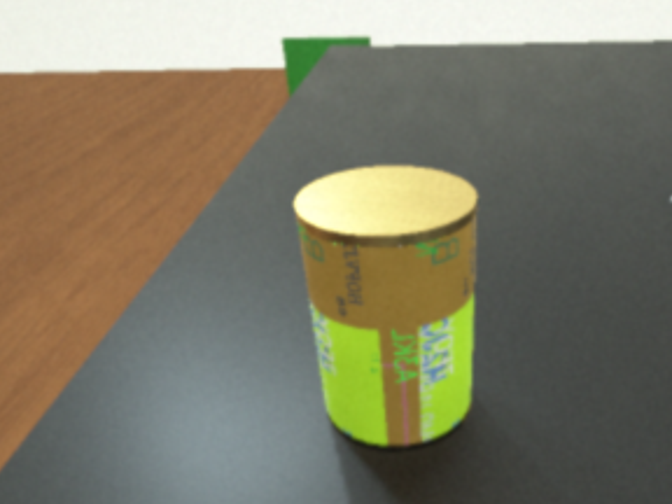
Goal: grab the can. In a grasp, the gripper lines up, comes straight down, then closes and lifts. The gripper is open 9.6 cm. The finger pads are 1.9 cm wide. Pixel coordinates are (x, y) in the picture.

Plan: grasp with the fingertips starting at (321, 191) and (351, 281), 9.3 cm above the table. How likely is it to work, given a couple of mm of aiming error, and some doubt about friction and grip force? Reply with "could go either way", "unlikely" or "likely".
could go either way
